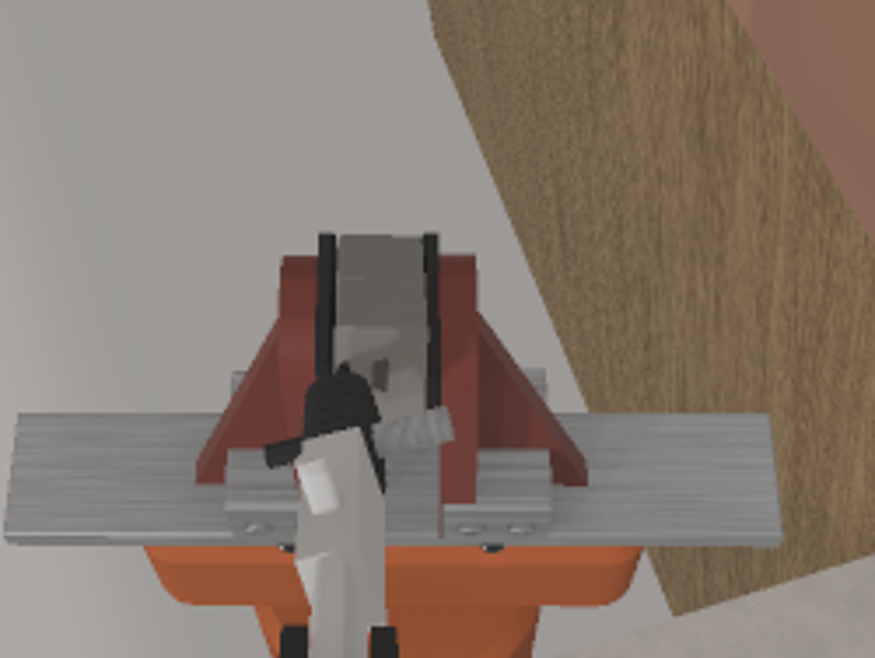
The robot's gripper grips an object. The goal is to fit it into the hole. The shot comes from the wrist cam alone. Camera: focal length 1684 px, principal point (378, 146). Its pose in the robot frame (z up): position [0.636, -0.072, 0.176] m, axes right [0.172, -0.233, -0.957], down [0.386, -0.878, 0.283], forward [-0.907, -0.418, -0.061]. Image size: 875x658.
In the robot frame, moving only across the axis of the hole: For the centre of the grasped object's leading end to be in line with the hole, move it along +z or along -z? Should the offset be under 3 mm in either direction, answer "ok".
-z
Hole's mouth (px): (380, 376)
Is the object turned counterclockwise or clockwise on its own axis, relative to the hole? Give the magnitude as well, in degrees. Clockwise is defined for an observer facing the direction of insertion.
Unclear from this view: probably between 5° clockwise and 23° counterclockwise. I'd look again from closer, or from another side.
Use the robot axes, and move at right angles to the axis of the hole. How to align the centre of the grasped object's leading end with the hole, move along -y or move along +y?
-y
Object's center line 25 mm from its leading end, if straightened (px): (344, 501)
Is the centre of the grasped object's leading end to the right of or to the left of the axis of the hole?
Left
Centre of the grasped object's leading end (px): (346, 375)
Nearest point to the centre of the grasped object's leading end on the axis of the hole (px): (380, 378)
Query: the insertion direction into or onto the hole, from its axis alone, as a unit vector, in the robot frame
[-0.99, 0.00, -0.17]
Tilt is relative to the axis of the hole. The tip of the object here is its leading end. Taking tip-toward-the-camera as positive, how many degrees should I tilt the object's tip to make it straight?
5 degrees
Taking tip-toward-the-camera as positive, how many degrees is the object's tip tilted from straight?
-5 degrees
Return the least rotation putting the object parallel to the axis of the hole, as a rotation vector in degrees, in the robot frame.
[1, -1, -5]
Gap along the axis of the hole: 0.05 cm
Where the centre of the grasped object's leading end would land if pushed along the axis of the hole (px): (346, 373)
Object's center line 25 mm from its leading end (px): (343, 484)
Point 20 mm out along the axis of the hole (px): (381, 473)
